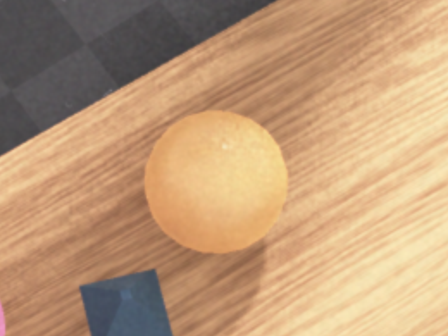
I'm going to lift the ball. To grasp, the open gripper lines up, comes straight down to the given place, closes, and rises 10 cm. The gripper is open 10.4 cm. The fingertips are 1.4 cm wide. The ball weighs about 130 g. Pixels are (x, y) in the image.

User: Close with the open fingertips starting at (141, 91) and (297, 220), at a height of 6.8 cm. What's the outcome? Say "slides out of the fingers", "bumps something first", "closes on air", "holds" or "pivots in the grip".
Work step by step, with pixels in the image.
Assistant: Way in: clear.
The fingers overlap it by 0.6 cm from their tips.
They meet a corner or a slope.
That's too steep for friction to hold.
Answer: slides out of the fingers
